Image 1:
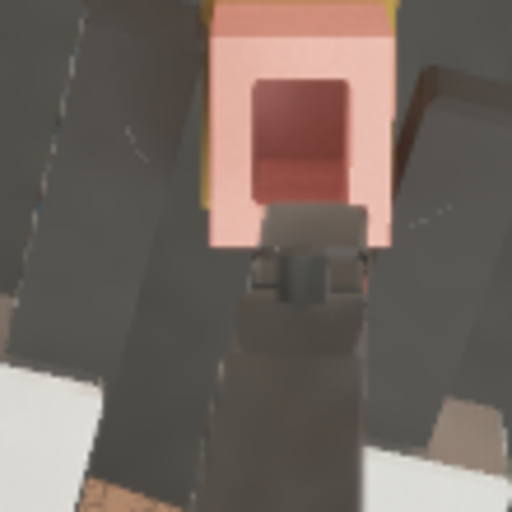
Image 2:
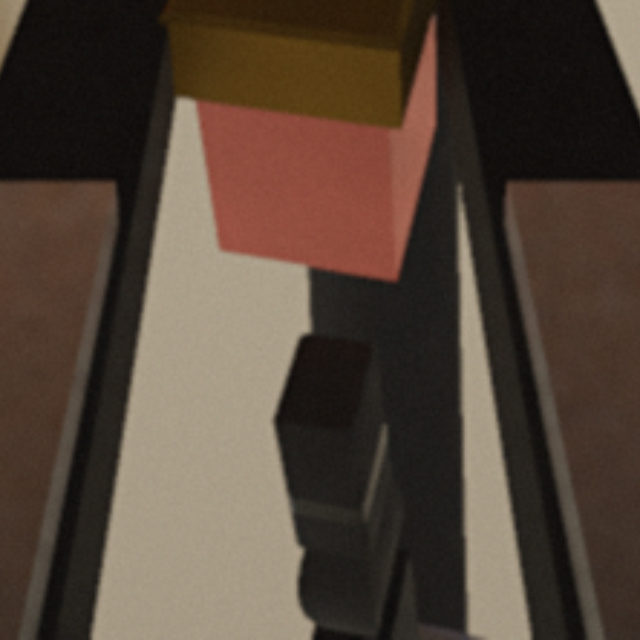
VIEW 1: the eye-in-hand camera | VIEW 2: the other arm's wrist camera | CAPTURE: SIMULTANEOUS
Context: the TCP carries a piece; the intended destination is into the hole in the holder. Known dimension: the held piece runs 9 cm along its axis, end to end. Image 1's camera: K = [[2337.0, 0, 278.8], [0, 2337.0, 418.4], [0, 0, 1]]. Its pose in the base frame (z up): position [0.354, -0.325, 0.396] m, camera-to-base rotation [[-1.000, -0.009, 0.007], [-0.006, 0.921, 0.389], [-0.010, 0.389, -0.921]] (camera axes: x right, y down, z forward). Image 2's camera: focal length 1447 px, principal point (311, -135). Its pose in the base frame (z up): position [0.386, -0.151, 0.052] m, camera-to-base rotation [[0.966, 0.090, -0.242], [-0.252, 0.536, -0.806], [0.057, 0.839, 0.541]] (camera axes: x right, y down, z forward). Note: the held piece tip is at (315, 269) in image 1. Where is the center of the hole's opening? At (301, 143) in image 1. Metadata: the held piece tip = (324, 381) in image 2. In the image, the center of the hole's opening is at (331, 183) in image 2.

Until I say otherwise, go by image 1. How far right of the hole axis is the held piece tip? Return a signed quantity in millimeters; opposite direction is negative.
1.0
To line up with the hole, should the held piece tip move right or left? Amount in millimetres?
1.0 mm left
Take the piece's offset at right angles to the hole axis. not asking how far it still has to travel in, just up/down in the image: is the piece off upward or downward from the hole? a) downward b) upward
a
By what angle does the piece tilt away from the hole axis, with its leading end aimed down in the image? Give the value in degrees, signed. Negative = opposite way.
-2
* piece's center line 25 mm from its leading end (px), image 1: (305, 360)
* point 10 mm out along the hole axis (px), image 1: (302, 164)
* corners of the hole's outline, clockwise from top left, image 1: (252, 77), (351, 78), (349, 207), (251, 207)
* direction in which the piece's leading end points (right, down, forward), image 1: [0.05, -0.36, 0.93]
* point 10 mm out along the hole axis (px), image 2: (336, 243)
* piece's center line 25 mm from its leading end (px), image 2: (344, 505)
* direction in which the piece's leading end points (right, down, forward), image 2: [-0.10, -0.82, -0.56]
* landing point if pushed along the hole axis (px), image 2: (309, 223)
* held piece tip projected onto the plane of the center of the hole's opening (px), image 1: (310, 198)
